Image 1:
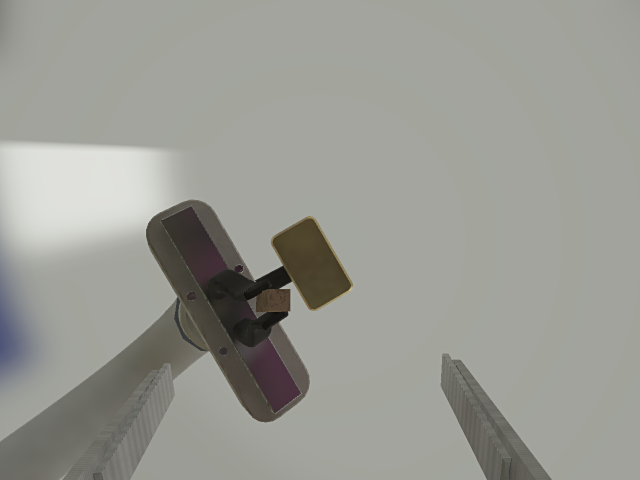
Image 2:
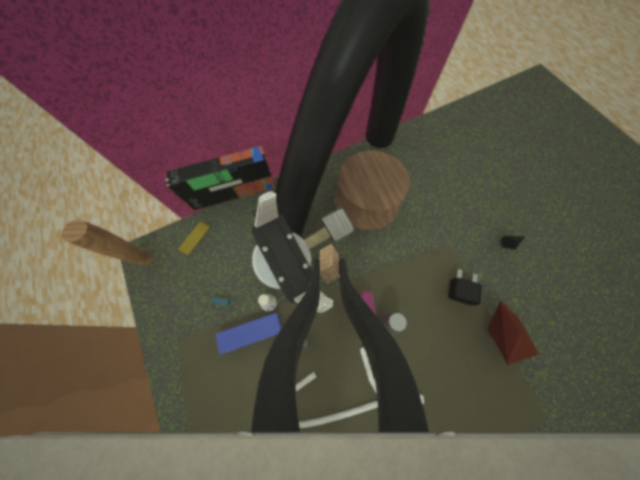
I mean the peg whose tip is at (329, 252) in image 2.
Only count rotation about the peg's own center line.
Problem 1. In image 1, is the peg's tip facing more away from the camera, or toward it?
Toward
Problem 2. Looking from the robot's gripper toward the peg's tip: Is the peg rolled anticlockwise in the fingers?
Yes
